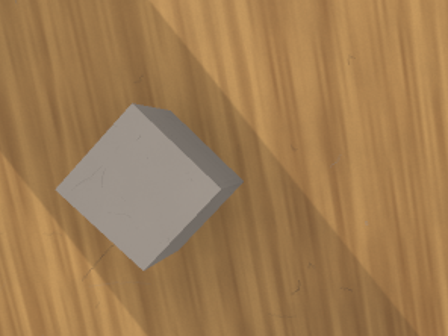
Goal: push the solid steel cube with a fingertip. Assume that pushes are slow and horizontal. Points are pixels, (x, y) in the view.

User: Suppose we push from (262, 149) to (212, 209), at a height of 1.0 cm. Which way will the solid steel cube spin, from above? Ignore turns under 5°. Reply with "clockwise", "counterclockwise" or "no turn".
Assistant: clockwise
